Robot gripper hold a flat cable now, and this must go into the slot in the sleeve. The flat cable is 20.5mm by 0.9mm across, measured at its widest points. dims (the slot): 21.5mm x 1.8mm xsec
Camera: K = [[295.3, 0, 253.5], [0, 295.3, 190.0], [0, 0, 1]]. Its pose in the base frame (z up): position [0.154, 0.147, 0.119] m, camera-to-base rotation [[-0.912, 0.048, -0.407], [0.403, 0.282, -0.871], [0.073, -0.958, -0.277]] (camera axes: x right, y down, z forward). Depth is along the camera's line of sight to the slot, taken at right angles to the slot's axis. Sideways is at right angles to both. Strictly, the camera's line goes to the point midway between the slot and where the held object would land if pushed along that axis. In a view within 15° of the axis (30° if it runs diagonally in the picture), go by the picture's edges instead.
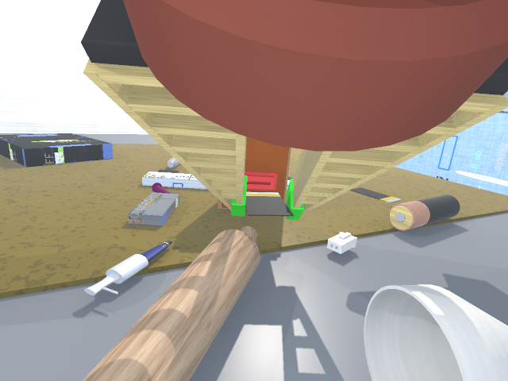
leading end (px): [260, 192]
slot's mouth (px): [254, 183]
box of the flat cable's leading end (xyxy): [243, 191, 277, 193]
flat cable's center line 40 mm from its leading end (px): [269, 212]
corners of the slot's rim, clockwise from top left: [239, 181], [270, 182], [270, 185], [239, 183]
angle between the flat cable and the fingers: 40°
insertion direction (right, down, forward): [-0.11, -0.28, 0.95]
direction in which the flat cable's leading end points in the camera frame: [-0.08, -0.22, 0.97]
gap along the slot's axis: 28.9 mm
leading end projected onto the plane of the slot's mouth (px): [255, 180]
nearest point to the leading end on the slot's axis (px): [260, 195]

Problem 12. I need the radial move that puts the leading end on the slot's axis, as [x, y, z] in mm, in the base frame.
[0.1, 0.0, -1.9]

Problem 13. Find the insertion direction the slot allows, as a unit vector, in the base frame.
[-0.30, -0.95, 0.00]

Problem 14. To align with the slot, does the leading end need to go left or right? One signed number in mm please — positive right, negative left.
-0.9

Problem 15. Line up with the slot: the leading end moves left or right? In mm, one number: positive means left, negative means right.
0.9

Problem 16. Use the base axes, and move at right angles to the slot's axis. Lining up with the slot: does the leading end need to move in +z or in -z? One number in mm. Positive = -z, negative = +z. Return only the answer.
1.9

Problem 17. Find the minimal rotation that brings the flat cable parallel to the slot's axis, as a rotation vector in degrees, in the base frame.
[-3, 1, 2]

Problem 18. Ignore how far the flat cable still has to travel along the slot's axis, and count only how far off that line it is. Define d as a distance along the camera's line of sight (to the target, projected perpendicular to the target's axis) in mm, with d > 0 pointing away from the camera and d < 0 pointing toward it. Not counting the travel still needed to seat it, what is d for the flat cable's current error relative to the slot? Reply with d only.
-1.7

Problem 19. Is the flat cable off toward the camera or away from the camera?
toward the camera

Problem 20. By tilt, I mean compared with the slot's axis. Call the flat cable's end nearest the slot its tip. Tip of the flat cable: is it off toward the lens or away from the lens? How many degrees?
Away from the lens, 4°

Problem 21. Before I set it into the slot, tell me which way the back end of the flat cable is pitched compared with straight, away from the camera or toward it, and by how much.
Toward the camera by 4°
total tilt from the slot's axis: 4°
